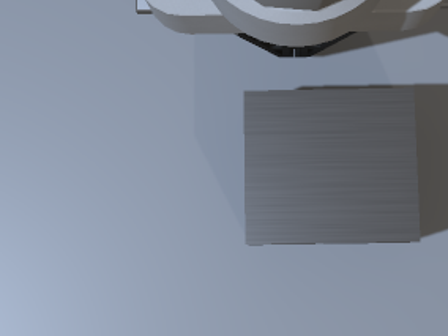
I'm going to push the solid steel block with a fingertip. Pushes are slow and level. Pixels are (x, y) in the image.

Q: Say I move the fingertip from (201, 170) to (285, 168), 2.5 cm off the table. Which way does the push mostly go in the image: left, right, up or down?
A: right

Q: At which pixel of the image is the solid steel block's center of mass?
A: (328, 169)

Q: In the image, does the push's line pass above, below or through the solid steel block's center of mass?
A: Through it

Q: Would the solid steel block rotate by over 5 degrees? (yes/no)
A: no
